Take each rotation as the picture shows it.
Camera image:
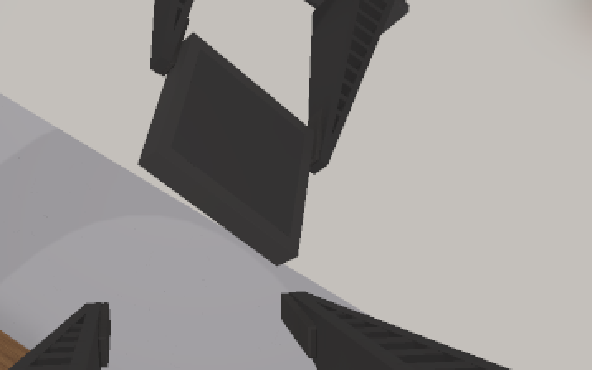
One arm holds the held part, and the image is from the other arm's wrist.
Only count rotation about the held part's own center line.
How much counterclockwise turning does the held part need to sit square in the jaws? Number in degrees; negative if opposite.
6
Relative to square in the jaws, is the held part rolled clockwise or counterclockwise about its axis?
Clockwise
